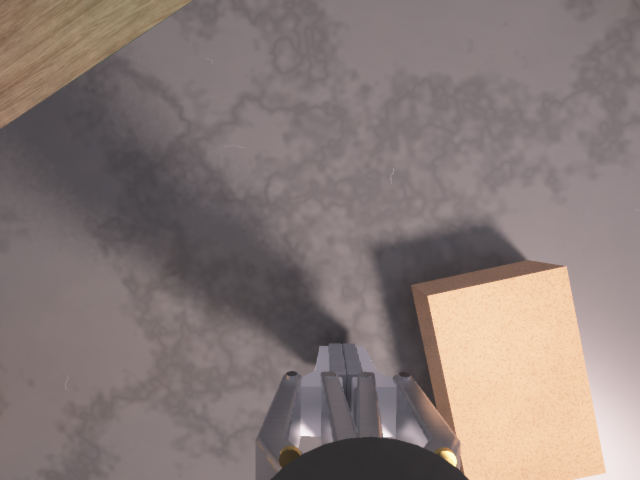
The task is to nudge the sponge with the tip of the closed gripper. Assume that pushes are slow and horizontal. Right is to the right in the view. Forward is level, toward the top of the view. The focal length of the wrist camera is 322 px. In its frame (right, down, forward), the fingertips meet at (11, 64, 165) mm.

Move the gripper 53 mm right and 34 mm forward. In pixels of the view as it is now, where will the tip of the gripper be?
(445, 299)

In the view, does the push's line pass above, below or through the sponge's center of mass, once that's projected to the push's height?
Above it

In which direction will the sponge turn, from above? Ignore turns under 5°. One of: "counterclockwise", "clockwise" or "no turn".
clockwise

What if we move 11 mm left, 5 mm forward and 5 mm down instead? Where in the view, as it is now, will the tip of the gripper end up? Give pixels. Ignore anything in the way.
(321, 352)

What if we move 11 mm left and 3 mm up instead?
(319, 366)
